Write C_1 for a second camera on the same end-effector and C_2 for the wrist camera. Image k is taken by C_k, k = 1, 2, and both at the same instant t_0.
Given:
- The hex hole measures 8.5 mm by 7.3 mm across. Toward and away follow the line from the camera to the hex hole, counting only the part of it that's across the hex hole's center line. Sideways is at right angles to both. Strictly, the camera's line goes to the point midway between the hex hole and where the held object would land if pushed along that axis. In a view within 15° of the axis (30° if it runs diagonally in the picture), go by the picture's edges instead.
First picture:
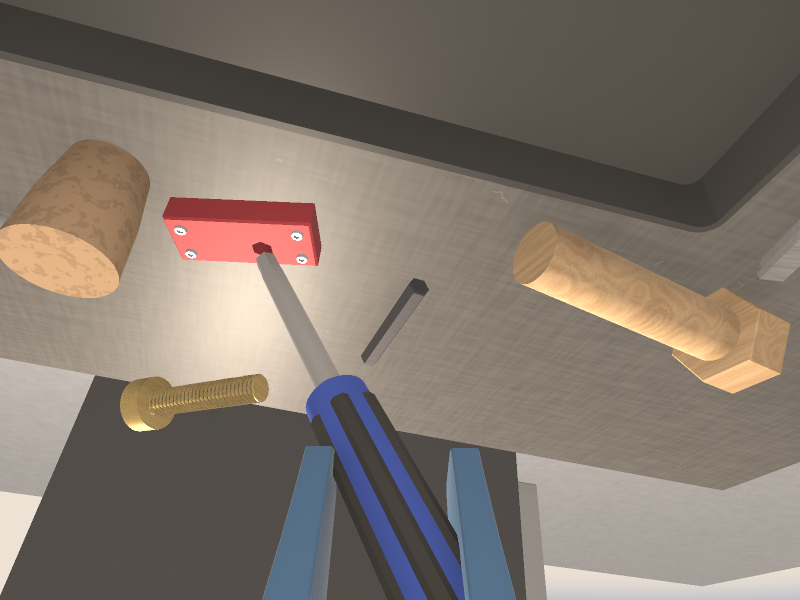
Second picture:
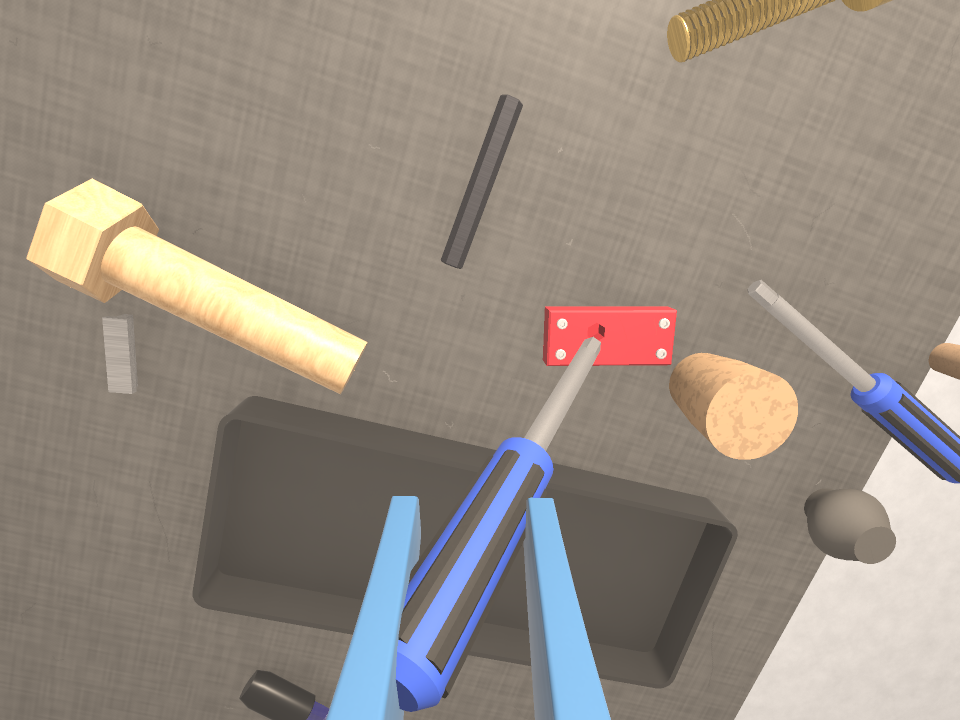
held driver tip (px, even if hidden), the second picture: (592, 344)
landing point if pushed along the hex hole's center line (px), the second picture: (587, 340)
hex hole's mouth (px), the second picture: (596, 332)
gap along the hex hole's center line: 8.0 mm
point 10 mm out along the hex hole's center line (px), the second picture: (602, 337)
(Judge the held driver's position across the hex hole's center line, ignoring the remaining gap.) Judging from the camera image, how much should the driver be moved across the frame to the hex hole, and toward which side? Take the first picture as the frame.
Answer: 2.1 mm toward the left
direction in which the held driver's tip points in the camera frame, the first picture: [-0.43, -0.55, 0.72]
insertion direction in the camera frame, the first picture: [0.05, -0.80, 0.59]
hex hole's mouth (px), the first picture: (262, 249)
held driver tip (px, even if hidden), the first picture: (265, 259)
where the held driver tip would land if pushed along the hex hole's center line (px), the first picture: (269, 243)
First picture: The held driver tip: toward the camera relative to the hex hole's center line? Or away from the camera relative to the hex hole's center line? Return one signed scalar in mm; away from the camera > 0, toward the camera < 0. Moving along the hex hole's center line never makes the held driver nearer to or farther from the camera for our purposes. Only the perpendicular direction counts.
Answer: -4.3
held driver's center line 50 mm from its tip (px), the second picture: (553, 411)
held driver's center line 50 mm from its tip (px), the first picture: (306, 340)
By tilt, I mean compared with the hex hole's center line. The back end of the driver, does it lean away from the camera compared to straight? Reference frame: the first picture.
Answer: No
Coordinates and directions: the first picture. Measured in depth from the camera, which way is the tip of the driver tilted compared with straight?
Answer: Away from the camera
